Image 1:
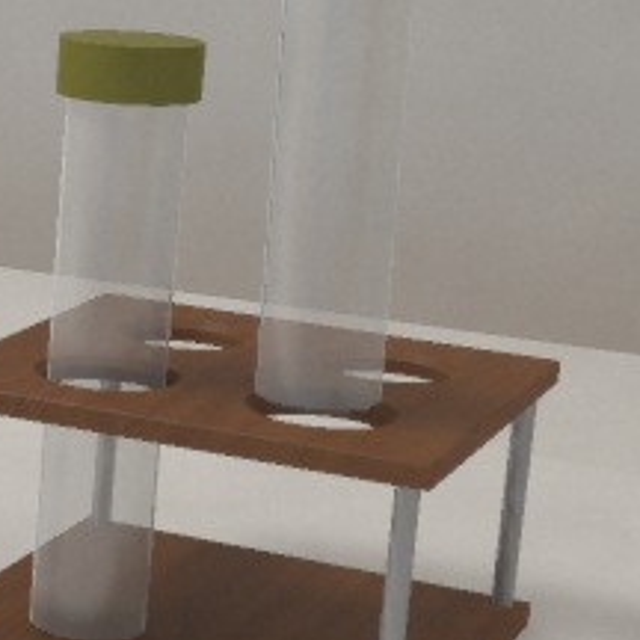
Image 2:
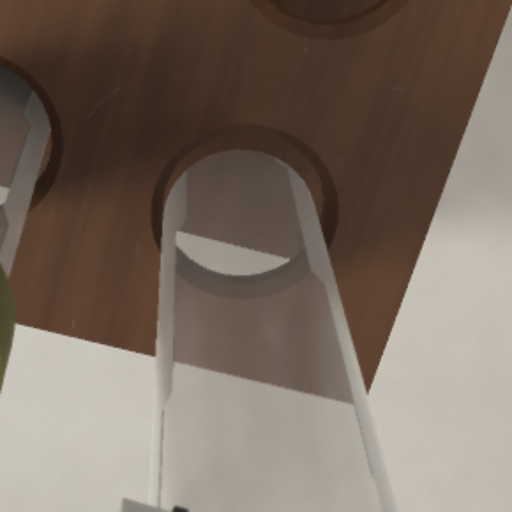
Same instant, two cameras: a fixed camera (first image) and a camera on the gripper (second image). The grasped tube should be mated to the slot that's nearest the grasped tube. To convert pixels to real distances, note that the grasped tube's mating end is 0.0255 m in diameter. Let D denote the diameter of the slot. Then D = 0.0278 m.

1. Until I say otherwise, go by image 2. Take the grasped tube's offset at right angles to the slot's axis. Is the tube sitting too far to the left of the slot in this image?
Yes
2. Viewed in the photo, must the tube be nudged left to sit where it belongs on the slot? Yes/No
No
